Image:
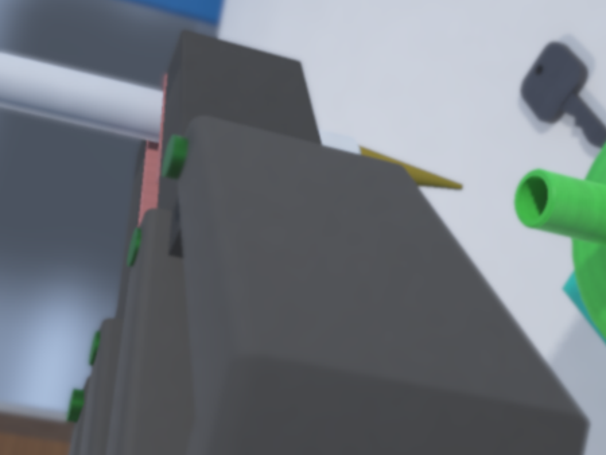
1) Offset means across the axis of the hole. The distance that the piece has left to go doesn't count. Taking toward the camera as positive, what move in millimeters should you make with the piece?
17.8 mm
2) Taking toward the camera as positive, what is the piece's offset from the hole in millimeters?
-17.8 mm
